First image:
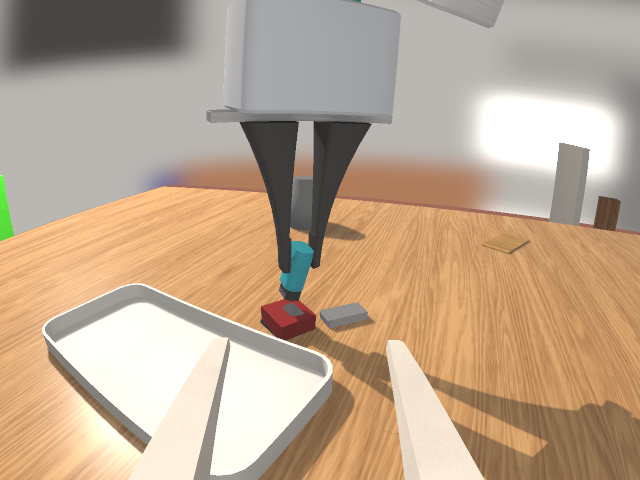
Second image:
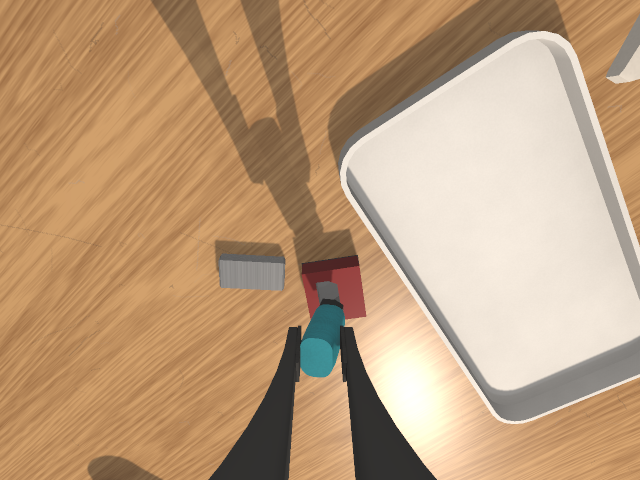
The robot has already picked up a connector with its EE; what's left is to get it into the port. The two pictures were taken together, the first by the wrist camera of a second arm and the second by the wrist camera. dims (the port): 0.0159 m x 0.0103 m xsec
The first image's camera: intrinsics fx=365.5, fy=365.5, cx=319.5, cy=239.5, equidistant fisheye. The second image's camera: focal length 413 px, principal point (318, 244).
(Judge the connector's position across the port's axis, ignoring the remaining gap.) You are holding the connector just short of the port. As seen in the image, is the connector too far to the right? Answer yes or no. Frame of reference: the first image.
No

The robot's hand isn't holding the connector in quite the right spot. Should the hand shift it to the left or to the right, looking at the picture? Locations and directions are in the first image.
It should shift it to the right.

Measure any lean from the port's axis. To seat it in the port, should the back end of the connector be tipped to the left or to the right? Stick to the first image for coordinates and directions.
left

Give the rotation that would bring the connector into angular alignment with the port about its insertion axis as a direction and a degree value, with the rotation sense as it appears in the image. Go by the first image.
anticlockwise 9 deg

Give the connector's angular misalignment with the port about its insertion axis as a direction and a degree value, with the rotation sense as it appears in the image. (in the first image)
clockwise 9 deg

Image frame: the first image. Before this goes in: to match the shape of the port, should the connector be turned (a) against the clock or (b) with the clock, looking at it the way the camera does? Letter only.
a

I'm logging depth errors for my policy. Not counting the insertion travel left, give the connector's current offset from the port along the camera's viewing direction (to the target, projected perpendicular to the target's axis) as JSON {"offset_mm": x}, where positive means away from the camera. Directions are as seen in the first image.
{"offset_mm": 3.1}
